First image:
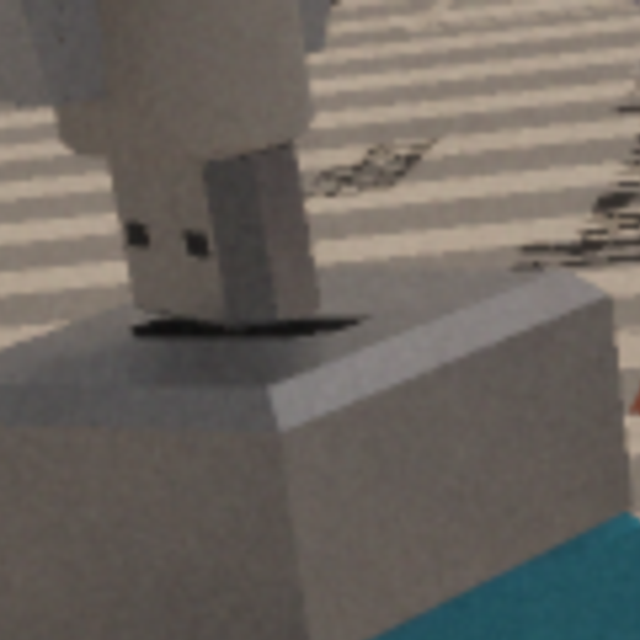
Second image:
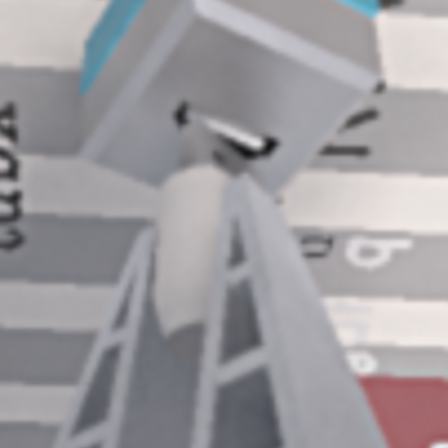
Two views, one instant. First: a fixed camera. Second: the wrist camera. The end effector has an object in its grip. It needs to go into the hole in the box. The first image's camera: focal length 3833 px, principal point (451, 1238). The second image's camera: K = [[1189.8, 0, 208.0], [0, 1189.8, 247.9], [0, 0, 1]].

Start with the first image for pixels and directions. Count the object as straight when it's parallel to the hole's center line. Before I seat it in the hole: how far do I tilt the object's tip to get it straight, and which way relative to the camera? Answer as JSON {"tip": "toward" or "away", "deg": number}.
{"tip": "toward", "deg": 2.1}
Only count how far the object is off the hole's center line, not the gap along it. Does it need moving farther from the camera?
Yes.
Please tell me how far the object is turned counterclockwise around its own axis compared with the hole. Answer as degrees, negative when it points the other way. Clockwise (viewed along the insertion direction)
-21.3
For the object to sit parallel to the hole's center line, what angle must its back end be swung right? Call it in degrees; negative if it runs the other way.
1.7
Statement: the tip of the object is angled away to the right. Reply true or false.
true
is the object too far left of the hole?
yes
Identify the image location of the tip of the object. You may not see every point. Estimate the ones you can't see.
(216, 309)
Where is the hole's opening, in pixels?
(236, 327)
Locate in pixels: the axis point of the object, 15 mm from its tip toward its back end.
(166, 22)
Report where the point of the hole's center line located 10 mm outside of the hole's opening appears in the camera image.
(209, 139)
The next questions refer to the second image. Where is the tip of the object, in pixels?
(219, 154)
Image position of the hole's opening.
(224, 133)
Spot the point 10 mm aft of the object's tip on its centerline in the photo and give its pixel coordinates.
(218, 211)
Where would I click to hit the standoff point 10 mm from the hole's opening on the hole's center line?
(224, 188)
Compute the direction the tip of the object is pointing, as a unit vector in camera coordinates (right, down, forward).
[0.02, -0.77, 0.64]
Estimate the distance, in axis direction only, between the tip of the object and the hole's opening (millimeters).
1.5 mm
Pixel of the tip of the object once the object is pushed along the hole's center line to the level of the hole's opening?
(219, 146)
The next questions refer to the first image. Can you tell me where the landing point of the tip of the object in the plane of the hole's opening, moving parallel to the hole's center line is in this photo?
(220, 337)
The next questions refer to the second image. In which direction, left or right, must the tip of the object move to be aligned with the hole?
Right
